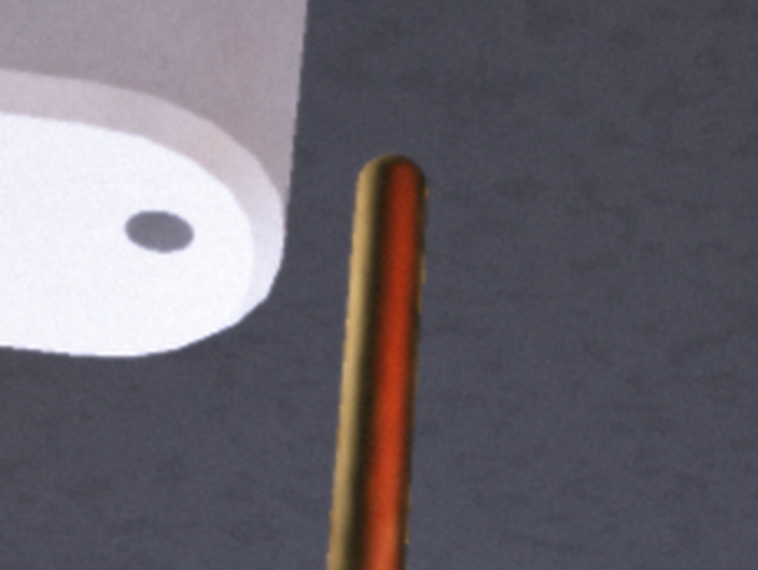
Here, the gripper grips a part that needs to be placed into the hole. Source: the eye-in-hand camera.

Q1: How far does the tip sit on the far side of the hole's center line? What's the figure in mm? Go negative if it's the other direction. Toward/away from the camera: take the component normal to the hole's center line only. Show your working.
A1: Tip at (394, 162), hole at (159, 231)
Gap along the axis ≈ 0.2 mm
Pushed straight in, it lands at (394, 160)
Its miss has a component of 97.4 px towards the camera
Scale that way ≈ 10.17 px/mm
Offset = 97.4 / 10.17 = 9.6 mm
So: -9.6
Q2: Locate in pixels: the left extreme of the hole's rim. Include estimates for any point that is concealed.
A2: (123, 228)
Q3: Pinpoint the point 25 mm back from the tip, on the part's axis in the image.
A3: (369, 530)
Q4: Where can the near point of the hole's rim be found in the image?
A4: (160, 210)
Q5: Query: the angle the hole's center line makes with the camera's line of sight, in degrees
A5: 54°
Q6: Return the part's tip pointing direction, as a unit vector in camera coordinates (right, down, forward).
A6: [0.03, -0.85, 0.52]
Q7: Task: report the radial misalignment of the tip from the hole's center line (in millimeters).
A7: 16.6 mm
